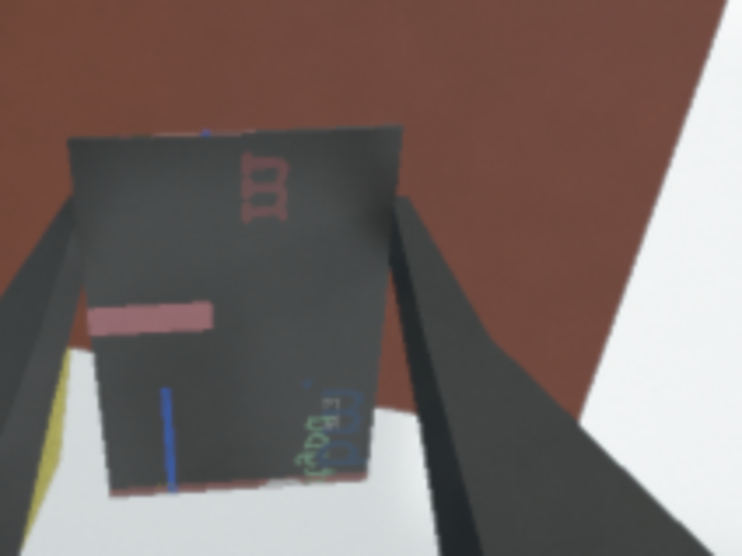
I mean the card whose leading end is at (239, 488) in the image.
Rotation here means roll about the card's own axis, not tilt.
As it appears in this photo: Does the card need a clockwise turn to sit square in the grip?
Yes
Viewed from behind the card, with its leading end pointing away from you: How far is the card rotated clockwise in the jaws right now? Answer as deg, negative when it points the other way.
-5
